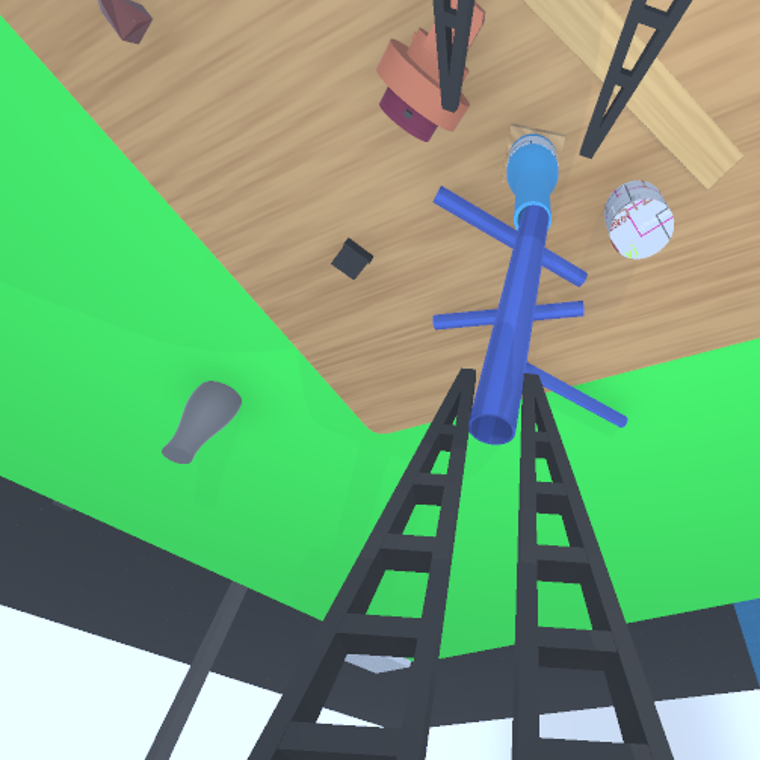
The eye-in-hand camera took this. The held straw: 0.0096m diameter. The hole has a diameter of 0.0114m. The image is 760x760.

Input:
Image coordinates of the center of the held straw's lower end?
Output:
[535, 218]
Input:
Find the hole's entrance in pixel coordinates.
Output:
[532, 220]
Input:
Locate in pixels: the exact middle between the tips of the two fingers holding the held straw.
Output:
[499, 378]
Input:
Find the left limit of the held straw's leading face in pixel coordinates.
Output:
[521, 218]
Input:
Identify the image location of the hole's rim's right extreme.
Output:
[547, 219]
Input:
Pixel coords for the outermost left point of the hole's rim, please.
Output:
[517, 220]
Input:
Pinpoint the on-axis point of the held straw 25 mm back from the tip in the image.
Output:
[527, 254]
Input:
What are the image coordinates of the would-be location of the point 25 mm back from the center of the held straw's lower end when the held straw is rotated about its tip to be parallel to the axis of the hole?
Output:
[535, 252]
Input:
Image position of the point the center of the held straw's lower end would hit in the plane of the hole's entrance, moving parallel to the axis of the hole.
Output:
[535, 204]
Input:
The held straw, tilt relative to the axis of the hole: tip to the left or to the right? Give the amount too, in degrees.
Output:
6° right
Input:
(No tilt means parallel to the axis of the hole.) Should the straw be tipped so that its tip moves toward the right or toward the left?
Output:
Its tip should move toward the left.
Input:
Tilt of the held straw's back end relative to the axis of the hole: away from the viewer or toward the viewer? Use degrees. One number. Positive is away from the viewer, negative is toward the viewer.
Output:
2
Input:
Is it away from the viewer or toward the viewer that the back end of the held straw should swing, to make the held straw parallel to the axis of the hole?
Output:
Toward
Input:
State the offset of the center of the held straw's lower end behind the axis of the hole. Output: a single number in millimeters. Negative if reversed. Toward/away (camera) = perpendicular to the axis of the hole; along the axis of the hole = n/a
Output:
-5.8
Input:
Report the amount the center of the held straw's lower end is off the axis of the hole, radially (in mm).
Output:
5.8
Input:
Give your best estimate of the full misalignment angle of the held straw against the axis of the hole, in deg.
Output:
6
